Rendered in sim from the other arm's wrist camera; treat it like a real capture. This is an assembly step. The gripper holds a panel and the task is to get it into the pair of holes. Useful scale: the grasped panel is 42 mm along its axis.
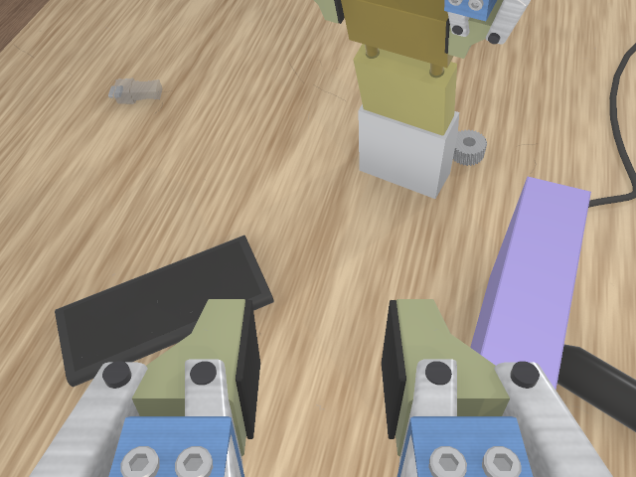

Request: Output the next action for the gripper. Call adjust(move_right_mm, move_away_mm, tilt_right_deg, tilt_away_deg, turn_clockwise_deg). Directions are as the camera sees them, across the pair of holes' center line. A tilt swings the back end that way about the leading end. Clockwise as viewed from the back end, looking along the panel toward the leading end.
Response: adjust(0.0, 0.2, 0, 0, 0)
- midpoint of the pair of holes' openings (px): (404, 62)
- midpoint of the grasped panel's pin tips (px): (403, 61)
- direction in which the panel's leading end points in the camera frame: [0.19, 0.36, 0.91]
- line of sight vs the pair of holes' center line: 39°

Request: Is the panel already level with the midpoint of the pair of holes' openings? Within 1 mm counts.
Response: yes
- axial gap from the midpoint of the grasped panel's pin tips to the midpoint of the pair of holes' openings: 0.7 mm
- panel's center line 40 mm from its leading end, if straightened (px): (399, 1)
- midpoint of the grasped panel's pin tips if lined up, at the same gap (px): (403, 61)
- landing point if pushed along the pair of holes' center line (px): (404, 62)
